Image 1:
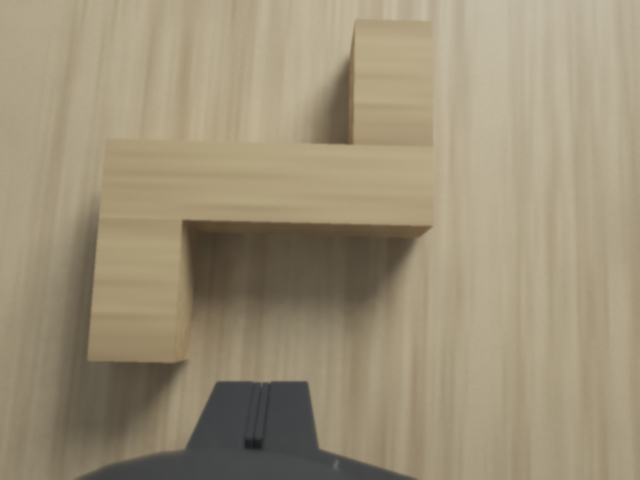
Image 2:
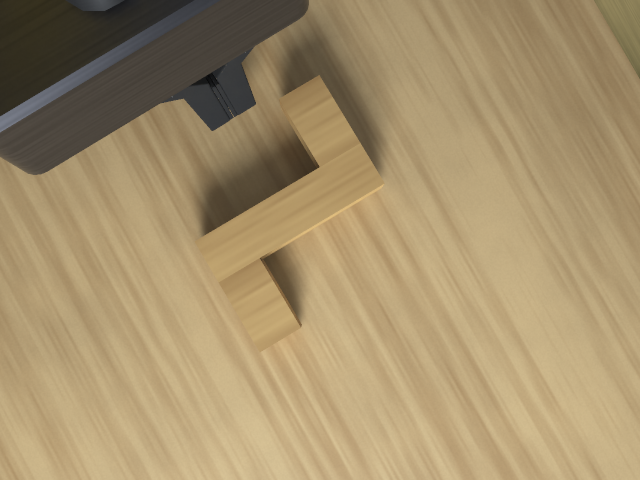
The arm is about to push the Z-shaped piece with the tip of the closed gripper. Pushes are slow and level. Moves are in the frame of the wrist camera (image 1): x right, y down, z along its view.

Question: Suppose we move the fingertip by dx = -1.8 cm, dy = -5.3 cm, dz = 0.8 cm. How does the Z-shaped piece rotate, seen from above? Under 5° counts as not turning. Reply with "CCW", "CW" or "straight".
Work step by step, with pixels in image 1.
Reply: The push goes from (262, 413) to (191, 178).
In image 1, it goes mostly up.
The center of mass is at (271, 190).
The push's line passes left of the center of mass.
Pushing up, left of the center of mass, turns it clockwise.
Answer: CW

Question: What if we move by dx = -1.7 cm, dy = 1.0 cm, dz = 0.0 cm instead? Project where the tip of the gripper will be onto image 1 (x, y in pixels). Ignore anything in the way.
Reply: (184, 456)
